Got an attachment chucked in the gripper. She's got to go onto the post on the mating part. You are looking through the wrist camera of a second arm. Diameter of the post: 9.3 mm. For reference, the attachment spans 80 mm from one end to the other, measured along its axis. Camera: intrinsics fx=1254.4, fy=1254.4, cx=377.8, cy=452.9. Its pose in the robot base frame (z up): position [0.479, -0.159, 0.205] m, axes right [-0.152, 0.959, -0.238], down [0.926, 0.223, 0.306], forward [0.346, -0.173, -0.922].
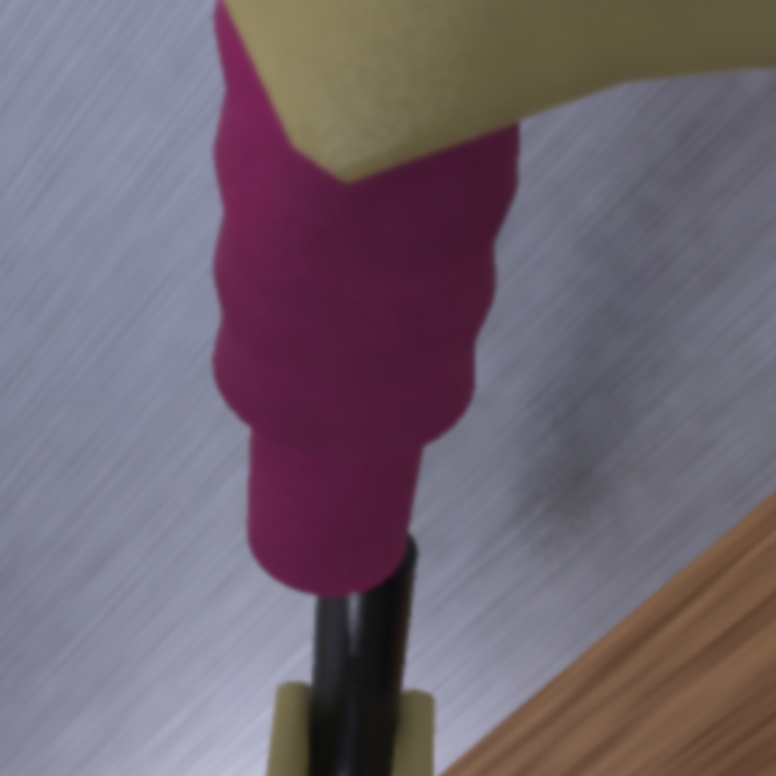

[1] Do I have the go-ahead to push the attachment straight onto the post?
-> No. Tilt the attachment's rear end 2.2° left and 6.8° away from the camera, pivoting on its leading end. Move the attachment 4 mm right and 1 mm toward the camera. Then push it straight on.
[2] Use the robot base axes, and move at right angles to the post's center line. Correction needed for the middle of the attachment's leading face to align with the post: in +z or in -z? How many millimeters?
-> 0 mm
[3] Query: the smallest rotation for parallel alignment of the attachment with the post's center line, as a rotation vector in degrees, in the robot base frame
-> [1, -6, 4]
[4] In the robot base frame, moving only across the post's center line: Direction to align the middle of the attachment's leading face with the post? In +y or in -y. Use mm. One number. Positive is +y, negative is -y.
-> 4
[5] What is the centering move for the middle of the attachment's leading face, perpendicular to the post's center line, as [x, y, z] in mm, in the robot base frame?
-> [-0.1, 3.9, -0.4]
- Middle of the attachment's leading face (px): [326, 534]
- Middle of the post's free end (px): [368, 549]
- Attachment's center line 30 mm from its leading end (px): [354, 279]
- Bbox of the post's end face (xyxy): [317, 515, 418, 585]
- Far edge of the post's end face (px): [369, 515]
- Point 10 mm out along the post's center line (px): [374, 467]
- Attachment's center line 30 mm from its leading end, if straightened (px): [341, 251]
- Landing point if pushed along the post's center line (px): [326, 542]
